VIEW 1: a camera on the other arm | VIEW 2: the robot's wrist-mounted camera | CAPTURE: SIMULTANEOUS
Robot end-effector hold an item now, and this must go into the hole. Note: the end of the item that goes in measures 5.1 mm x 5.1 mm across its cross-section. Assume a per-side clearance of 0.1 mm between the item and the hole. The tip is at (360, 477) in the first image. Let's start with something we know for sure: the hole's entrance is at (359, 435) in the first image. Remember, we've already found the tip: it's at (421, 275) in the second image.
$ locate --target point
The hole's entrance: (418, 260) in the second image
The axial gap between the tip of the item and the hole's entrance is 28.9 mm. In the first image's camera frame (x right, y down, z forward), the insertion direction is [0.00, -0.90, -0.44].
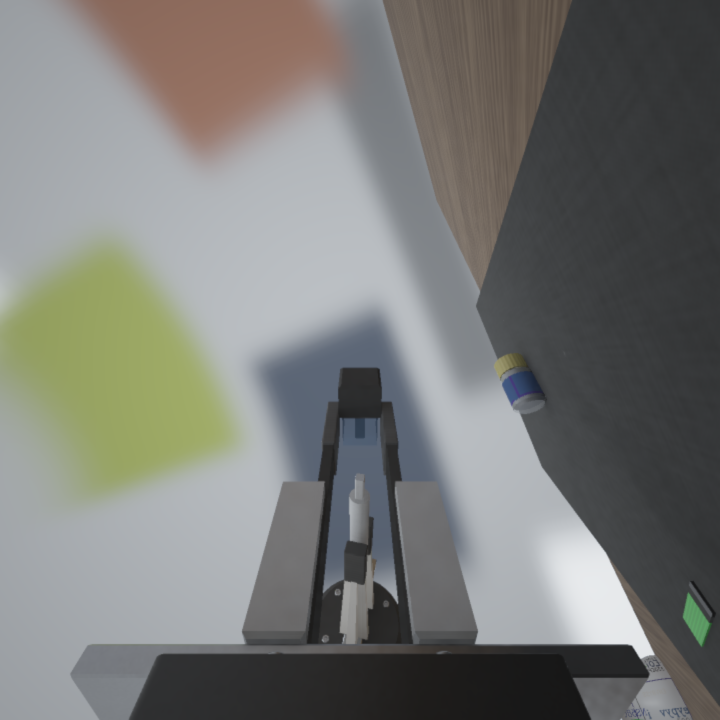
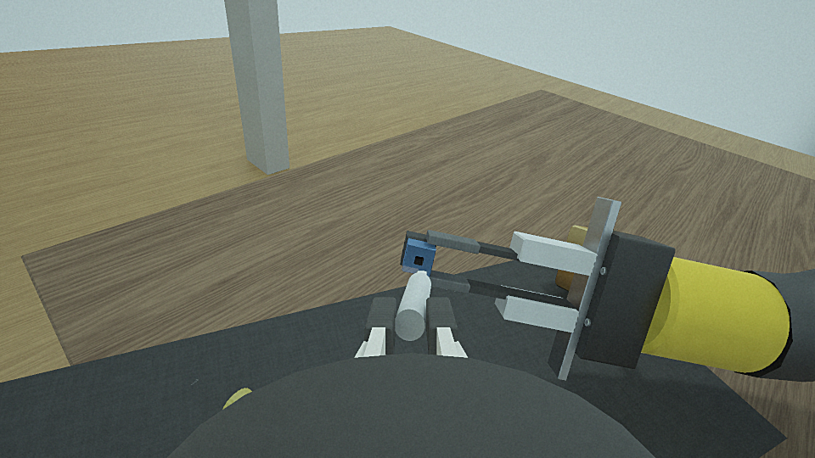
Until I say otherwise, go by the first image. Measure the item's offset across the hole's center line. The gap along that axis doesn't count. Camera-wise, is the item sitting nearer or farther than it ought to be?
nearer
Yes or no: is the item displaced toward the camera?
Yes
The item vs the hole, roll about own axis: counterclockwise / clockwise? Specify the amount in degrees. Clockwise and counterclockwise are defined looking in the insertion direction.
Unclear from this view: probably between 4.0° counterclockwise and 33.0° counterclockwise. A closer look or another angle would help.
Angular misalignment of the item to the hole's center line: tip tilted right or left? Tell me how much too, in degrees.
Right, 0.6°
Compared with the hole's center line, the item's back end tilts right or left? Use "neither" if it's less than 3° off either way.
neither
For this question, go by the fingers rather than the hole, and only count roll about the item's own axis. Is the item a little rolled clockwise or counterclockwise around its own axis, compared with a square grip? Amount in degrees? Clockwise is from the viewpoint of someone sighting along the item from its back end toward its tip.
Unclear from this view: probably between 17.0° clockwise and 11.0° counterclockwise. I'd look again from closer, or from another side.
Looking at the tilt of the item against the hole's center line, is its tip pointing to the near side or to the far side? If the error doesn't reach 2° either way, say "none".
Near side
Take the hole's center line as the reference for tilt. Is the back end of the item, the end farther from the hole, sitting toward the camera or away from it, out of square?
Away from it
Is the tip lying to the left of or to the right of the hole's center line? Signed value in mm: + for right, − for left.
0.0
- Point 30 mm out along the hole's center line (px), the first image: (359, 477)
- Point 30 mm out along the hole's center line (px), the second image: (419, 275)
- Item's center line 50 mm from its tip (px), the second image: (413, 308)
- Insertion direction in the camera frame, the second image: [0.00, -0.17, 0.99]
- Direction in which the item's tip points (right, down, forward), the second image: [0.09, -0.14, 0.99]
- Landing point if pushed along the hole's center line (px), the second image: (420, 261)
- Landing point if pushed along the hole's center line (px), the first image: (360, 436)
